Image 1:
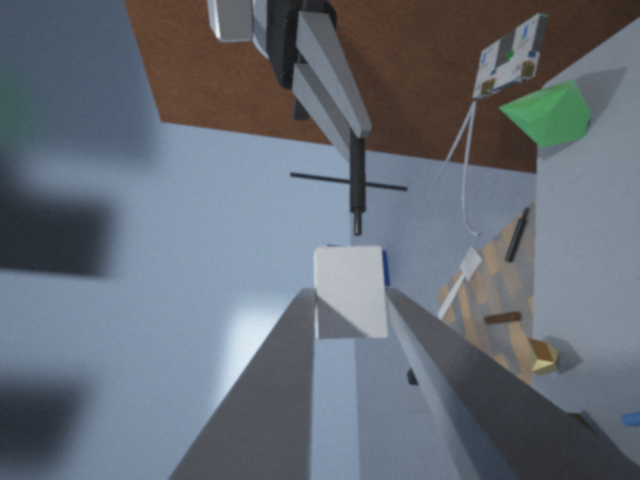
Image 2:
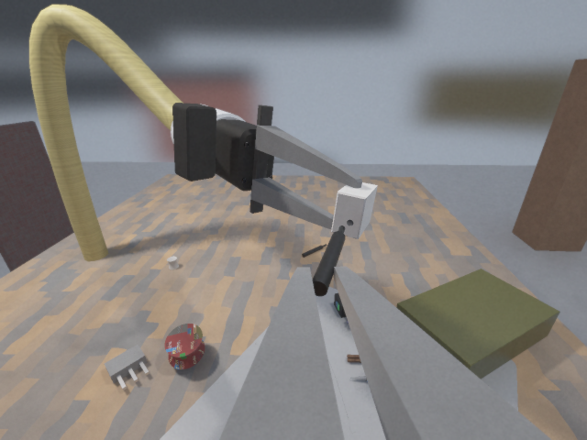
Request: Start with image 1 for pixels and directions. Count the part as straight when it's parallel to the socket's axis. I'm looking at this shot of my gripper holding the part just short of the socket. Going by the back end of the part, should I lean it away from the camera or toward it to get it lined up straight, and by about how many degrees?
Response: Toward the camera, 8.3°
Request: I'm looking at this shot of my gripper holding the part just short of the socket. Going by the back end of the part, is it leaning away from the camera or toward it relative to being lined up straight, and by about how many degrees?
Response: Away from the camera, 8.3°
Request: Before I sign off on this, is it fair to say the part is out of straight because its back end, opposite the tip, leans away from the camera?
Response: Yes
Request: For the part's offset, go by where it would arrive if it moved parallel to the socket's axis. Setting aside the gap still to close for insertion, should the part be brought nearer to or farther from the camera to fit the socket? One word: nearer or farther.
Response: farther
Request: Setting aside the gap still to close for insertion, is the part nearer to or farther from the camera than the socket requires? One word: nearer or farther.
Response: nearer
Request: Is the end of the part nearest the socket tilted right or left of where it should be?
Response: left
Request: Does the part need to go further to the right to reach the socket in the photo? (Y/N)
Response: N
